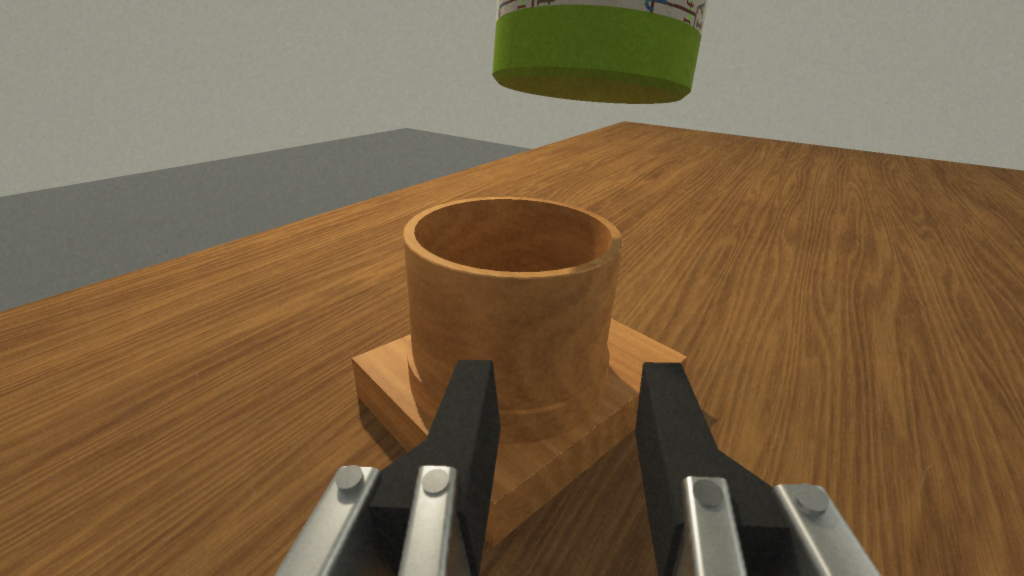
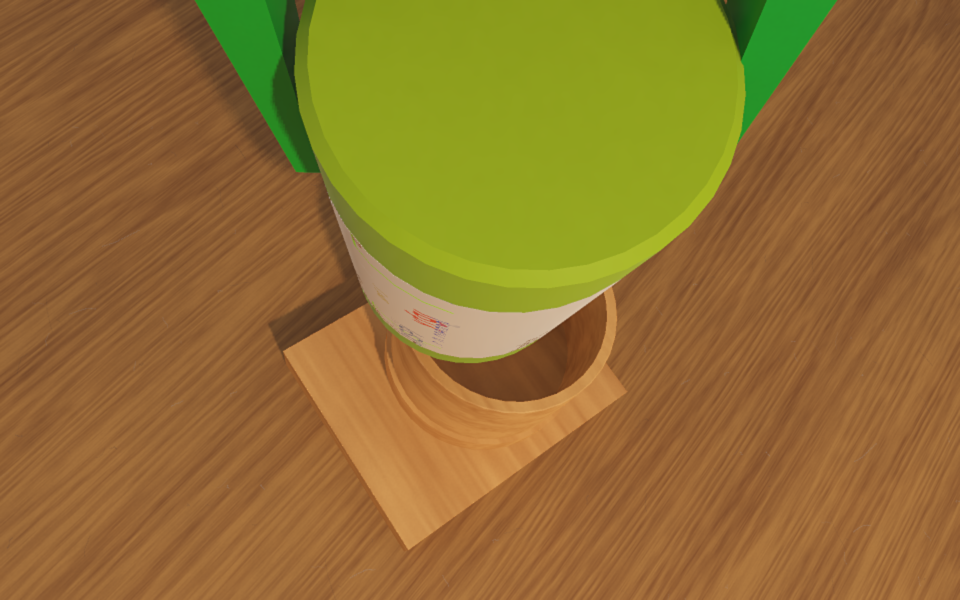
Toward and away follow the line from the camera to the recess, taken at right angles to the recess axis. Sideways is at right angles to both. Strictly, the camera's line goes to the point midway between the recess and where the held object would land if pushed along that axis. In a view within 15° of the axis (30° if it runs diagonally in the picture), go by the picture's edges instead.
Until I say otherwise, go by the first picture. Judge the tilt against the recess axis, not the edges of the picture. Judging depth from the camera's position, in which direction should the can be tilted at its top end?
Toward the camera's position
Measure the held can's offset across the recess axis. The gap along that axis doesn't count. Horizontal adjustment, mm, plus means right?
-22.2 mm
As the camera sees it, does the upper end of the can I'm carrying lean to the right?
Yes
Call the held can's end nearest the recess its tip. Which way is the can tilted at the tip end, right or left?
Left
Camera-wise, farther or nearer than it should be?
Farther
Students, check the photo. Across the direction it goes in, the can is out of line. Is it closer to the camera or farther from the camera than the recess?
Farther
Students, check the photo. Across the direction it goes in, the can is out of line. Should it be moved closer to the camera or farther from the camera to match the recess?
Closer
